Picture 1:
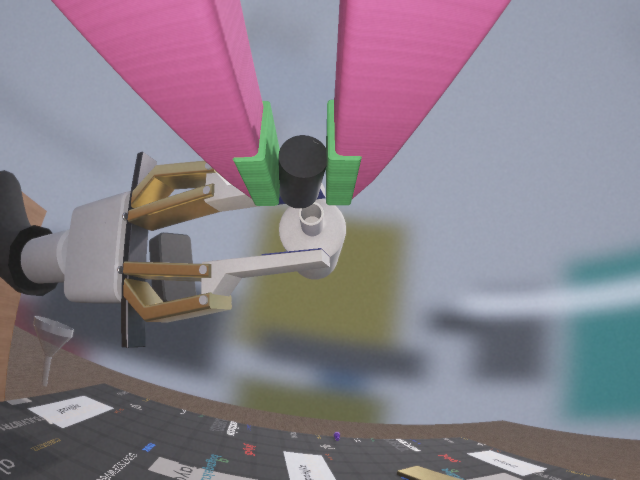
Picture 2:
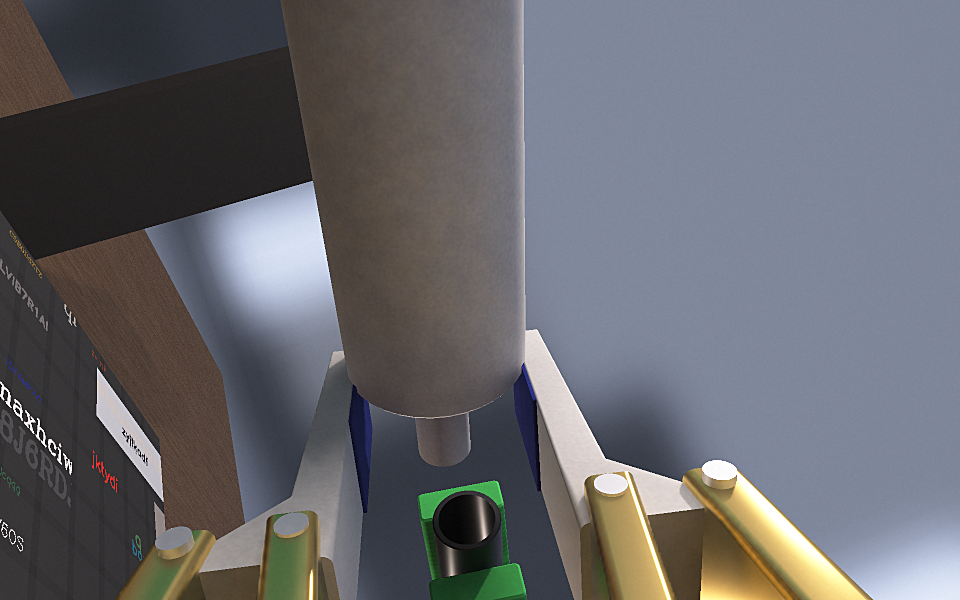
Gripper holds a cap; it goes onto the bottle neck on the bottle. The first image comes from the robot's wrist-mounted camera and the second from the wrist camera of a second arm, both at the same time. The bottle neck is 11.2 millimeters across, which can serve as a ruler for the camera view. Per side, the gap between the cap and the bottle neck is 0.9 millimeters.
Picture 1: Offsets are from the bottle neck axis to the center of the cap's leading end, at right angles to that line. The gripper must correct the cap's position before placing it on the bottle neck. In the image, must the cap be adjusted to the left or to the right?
To the right

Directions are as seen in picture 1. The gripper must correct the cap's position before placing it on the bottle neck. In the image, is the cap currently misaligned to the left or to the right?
To the left

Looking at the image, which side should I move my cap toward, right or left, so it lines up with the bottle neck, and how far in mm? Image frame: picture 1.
Right, 3.8 mm

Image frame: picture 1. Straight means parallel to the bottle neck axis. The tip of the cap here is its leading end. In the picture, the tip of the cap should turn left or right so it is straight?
right

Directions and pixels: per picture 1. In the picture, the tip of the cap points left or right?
left

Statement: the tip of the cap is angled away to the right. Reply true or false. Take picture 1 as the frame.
false

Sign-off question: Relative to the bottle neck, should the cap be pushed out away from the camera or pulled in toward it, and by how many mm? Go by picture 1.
In toward the camera, 3.7 mm

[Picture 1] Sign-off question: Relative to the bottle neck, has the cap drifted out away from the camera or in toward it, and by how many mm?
Out away from the camera, 3.7 mm

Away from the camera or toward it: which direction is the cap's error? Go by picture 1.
Away from the camera.
